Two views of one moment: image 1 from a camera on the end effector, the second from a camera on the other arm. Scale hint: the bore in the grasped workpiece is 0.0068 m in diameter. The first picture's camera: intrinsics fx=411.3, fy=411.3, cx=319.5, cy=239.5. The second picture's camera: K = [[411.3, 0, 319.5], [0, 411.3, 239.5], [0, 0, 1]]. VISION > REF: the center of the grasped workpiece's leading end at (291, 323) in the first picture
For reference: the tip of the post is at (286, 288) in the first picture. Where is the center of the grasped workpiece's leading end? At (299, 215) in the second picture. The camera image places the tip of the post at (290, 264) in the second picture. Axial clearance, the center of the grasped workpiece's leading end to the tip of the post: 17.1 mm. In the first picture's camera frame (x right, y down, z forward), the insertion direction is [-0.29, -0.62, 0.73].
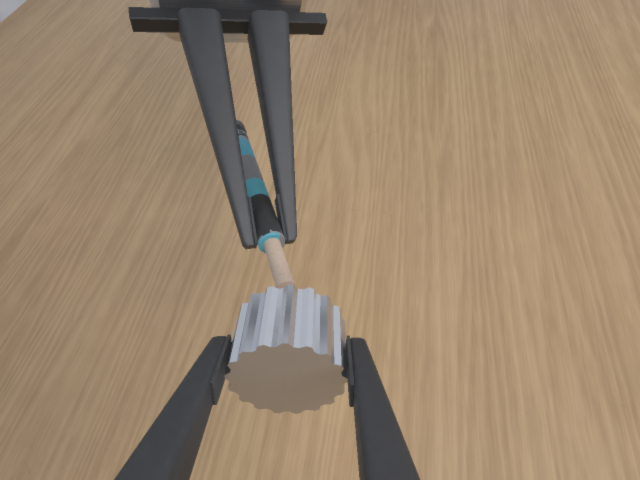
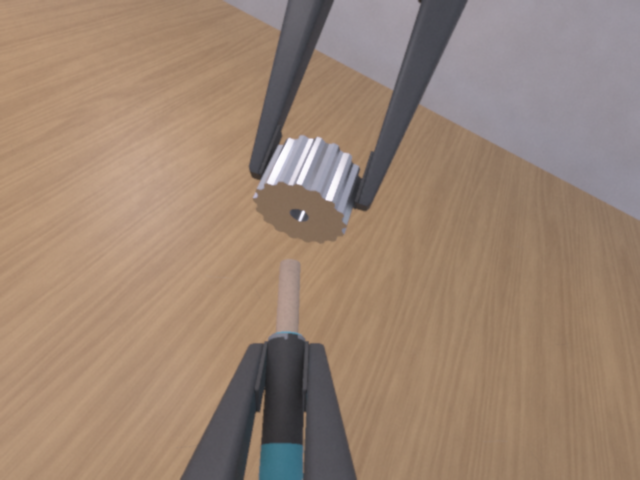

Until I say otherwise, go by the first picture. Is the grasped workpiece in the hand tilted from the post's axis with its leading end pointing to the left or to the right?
right

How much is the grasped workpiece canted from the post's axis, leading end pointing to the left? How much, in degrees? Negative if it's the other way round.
-17

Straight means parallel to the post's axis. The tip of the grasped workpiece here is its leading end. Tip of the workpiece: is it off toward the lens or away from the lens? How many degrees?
Away from the lens, 5°

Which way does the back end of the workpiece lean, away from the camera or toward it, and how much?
Toward the camera, 5 degrees.

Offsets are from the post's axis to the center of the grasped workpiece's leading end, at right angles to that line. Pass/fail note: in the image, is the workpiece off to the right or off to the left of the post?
Off to the left

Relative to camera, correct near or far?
Far

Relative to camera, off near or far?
Near

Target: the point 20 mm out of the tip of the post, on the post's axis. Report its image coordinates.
(300, 334)

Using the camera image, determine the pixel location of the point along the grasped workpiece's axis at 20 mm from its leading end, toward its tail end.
(286, 381)

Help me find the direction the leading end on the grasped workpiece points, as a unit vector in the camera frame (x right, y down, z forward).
[0.01, -0.62, 0.79]

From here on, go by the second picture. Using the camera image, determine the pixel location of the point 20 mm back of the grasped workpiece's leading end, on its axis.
(317, 171)

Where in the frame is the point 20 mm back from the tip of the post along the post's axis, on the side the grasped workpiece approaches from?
(292, 212)

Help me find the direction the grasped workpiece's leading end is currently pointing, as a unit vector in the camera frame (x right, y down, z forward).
[-0.30, 0.81, -0.50]

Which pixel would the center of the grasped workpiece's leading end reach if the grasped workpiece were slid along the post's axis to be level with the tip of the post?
(297, 260)

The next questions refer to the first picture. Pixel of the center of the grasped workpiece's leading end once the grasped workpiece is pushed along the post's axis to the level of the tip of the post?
(279, 283)
